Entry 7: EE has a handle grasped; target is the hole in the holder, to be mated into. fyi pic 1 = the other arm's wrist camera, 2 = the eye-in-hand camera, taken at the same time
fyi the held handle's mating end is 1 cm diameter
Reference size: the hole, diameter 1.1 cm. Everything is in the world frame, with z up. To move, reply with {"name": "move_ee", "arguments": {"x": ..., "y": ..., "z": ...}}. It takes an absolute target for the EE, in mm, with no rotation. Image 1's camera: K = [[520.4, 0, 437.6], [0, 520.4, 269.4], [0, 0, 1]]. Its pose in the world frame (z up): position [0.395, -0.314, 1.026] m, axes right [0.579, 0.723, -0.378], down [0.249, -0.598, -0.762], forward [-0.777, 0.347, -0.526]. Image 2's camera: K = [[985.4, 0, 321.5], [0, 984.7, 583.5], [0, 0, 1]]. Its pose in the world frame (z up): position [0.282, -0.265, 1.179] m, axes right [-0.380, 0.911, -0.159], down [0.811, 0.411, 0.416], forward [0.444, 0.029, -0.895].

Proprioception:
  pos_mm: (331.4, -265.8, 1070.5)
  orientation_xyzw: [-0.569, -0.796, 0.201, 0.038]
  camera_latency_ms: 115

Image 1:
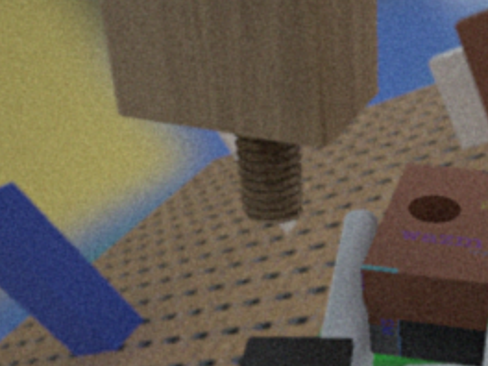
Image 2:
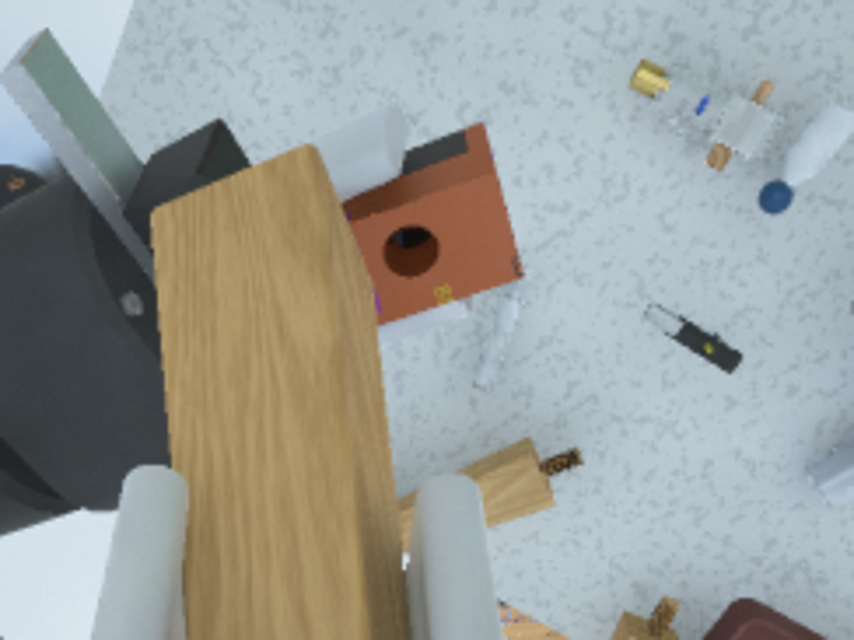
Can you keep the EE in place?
{"name": "move_ee", "arguments": {"x": 331.4, "y": -265.8, "z": 1070.5}}
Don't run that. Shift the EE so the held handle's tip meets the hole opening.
{"name": "move_ee", "arguments": {"x": 331.5, "y": -238.1, "z": 1052.3}}
